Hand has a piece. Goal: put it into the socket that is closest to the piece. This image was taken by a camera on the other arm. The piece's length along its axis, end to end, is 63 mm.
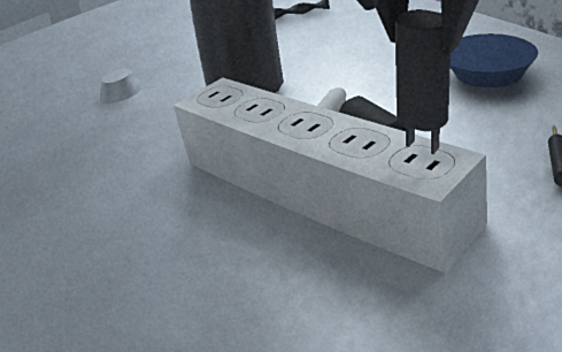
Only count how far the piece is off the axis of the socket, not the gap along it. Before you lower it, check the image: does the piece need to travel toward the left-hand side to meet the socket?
Yes

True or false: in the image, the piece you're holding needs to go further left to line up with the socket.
True

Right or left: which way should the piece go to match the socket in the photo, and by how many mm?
Left, 1 mm

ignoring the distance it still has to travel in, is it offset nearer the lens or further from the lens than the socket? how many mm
nearer the lens, 4 mm

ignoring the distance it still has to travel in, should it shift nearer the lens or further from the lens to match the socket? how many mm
further from the lens, 4 mm

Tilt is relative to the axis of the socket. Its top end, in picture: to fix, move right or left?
left

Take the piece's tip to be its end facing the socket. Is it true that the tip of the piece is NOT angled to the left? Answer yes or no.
no

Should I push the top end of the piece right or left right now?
Left

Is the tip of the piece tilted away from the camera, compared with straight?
Yes

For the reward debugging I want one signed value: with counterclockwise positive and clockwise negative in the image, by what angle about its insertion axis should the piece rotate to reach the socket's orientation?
-6°

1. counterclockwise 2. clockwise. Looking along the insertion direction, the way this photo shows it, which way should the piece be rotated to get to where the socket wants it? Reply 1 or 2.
2
